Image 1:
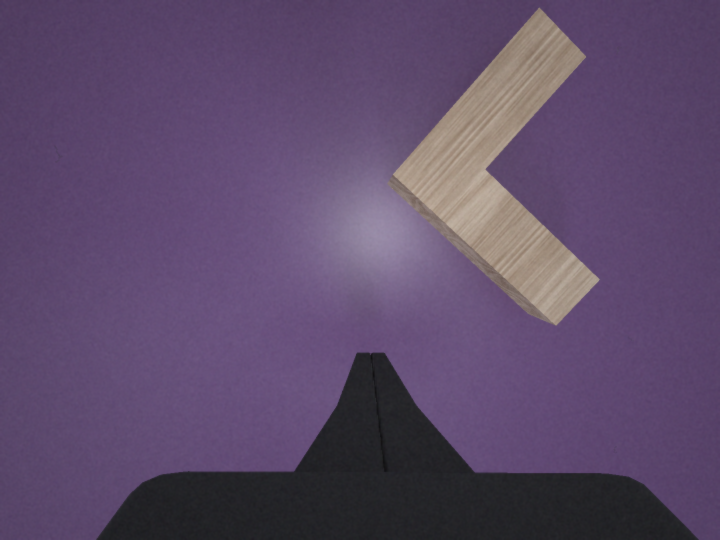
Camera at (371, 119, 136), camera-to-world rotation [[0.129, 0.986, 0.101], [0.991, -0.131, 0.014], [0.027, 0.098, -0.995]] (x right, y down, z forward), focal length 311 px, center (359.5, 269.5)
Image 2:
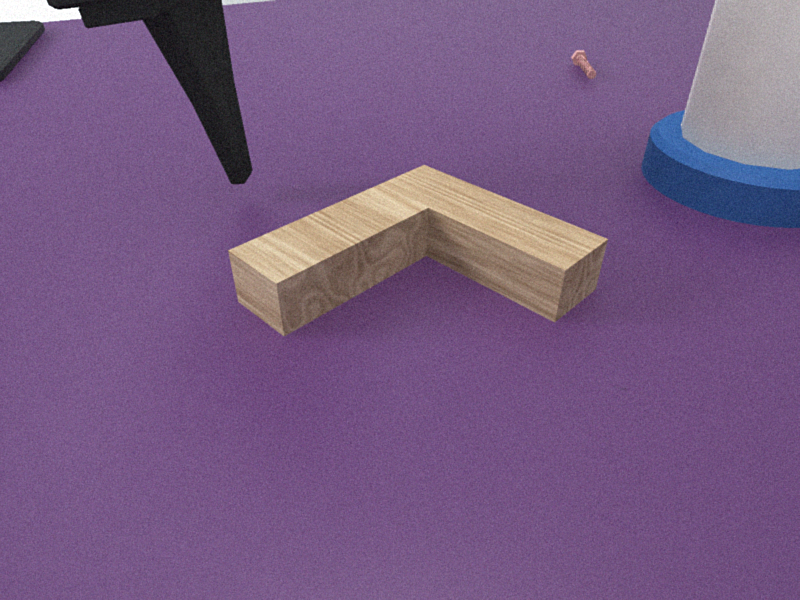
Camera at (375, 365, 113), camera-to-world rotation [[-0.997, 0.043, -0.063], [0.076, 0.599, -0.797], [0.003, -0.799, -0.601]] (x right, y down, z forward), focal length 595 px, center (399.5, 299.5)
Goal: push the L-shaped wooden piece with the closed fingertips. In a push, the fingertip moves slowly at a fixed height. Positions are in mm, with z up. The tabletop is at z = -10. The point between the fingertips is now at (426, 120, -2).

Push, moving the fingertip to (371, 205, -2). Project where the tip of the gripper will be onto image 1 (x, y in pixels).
(544, 215)

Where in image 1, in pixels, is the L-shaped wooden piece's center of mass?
(492, 181)

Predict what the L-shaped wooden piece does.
It slides, and turns counterclockwise by about 35° (seen from above).
